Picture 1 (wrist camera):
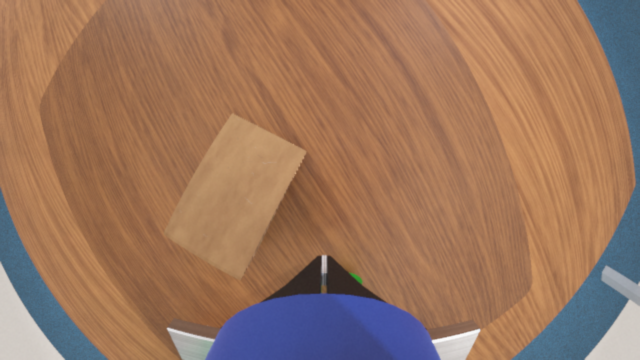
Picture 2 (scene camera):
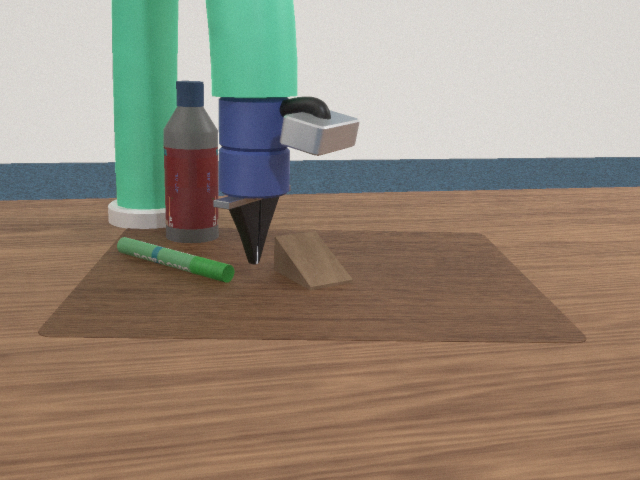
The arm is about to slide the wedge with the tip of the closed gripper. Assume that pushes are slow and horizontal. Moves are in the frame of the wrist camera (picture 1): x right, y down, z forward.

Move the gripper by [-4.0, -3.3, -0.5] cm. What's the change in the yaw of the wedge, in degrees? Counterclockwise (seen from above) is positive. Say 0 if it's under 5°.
24
